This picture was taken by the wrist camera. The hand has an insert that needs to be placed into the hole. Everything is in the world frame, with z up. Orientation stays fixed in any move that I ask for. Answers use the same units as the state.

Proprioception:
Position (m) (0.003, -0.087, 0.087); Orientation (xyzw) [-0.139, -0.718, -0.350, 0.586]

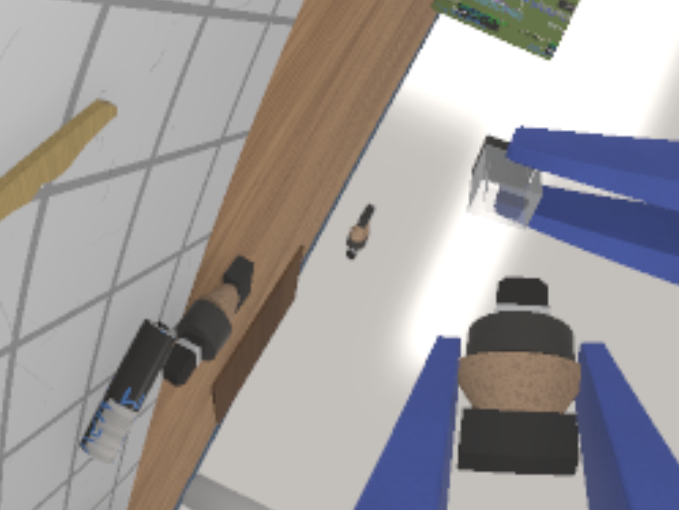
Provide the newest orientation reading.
[-0.139, -0.718, -0.350, 0.586]
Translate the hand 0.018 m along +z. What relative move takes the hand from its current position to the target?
(0.000, 0.000, 0.018)
